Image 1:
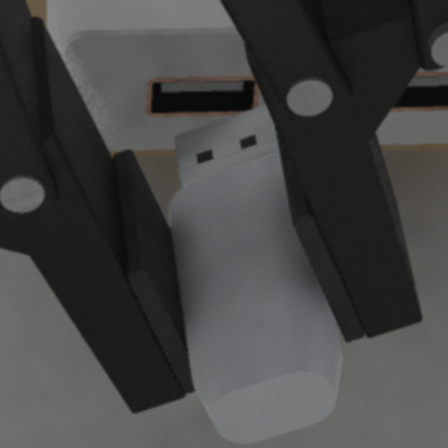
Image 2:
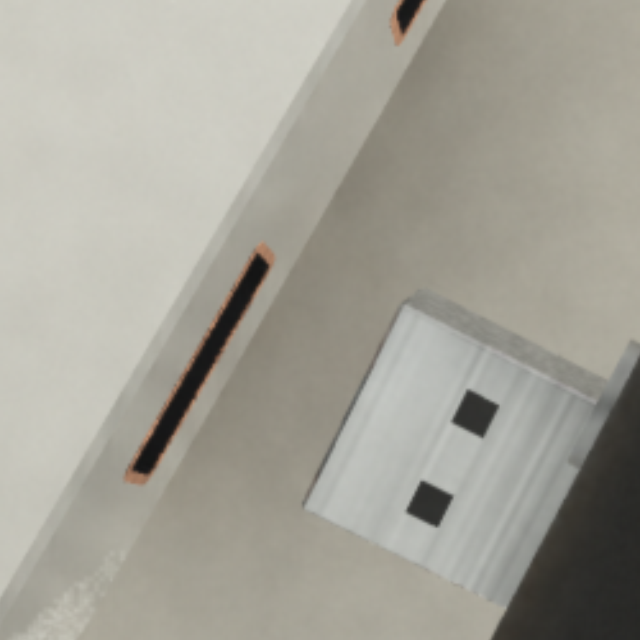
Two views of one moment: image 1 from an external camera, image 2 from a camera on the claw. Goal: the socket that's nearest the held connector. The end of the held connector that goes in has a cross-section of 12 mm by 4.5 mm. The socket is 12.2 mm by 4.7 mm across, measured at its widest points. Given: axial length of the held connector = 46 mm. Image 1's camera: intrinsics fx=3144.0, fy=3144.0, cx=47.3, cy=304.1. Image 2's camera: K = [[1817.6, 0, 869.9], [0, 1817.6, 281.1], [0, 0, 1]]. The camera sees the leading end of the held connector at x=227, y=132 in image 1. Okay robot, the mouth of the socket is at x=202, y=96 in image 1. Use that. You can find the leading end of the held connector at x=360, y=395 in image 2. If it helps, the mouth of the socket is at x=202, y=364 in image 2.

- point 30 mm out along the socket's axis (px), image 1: x=229, y=263
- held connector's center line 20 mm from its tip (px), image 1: x=246, y=244
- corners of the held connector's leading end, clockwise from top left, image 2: x=399, y=302, x=422, y=283, x=324, y=482, x=297, y=509
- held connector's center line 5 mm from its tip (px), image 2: x=450, y=439
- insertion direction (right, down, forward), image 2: [-0.88, -0.46, -0.09]
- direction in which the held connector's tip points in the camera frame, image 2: [-0.88, -0.46, -0.09]
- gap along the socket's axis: 7.7 mm
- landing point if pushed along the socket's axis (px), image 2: x=220, y=325
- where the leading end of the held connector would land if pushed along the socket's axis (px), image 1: x=220, y=91
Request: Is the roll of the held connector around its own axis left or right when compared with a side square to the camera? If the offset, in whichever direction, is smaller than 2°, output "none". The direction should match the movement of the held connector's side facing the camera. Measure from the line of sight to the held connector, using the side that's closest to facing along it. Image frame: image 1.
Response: left
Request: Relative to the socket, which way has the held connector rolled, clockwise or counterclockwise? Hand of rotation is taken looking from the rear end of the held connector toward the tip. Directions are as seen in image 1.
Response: counterclockwise
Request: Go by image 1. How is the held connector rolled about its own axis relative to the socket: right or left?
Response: left
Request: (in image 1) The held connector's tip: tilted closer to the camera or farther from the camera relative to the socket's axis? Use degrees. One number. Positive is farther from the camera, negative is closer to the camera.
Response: 0.0
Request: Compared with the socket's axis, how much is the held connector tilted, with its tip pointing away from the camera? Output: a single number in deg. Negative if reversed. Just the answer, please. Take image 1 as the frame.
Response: 0.0
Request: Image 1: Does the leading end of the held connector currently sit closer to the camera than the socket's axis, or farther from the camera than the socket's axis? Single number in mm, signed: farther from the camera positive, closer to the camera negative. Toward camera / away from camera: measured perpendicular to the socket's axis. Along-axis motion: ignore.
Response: -0.4
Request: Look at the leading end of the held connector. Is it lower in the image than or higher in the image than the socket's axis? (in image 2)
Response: higher
